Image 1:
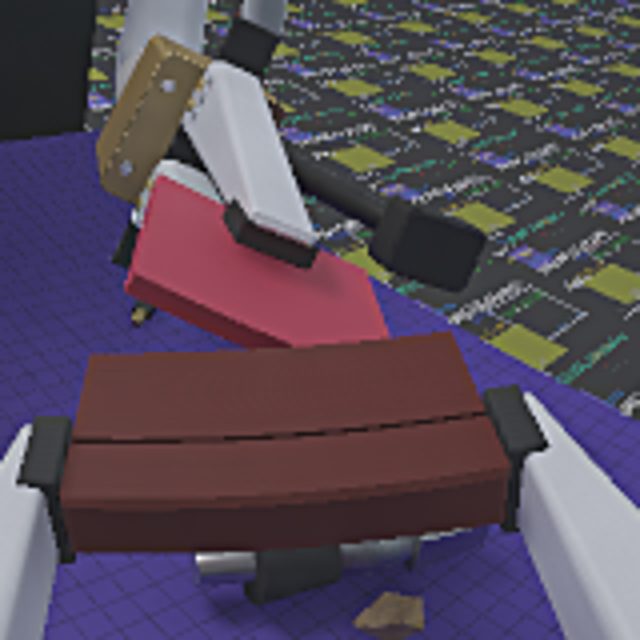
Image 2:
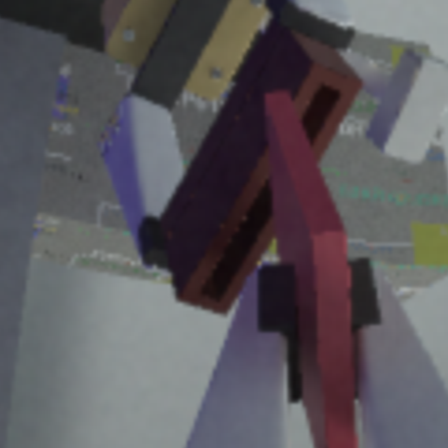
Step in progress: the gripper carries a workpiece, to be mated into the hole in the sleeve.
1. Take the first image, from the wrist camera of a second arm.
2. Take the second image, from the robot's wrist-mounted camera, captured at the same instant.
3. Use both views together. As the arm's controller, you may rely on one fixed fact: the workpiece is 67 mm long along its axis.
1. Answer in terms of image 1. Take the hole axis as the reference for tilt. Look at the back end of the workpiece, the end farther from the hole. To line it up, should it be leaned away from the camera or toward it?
Toward it
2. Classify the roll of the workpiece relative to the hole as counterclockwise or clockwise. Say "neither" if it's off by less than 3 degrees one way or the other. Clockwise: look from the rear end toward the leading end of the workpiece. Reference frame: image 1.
Counterclockwise
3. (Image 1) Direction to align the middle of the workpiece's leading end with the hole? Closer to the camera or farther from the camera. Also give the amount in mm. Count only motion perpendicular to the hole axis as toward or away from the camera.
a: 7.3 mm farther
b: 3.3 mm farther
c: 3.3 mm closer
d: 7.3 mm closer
b
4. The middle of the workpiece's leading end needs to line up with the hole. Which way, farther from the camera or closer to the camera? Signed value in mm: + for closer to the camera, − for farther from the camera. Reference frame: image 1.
-3.3
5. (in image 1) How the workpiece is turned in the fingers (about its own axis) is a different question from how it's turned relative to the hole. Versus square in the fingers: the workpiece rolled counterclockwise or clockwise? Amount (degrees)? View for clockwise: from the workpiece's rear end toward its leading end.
Counterclockwise, 1 degree
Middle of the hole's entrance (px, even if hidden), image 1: (273, 373)
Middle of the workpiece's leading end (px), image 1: (269, 346)
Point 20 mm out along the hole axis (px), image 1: (268, 321)
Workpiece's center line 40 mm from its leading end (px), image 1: (263, 270)
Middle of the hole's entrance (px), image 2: (268, 198)
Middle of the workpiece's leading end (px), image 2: (285, 214)
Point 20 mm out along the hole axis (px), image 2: (287, 241)
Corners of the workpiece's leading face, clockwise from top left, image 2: (264, 93), (287, 90), (304, 320), (282, 323)
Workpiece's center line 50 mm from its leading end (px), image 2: (321, 334)
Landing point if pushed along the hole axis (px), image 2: (280, 204)
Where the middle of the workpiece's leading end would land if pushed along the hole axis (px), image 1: (271, 361)
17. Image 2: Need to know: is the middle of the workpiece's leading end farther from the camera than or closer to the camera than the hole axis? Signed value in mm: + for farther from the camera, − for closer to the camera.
2.6
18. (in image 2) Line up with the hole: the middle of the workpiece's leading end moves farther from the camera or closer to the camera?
Closer
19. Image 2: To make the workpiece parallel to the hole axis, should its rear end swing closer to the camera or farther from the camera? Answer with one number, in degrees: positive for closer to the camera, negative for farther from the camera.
-4
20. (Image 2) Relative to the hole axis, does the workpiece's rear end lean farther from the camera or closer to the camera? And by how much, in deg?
Closer, 4 degrees
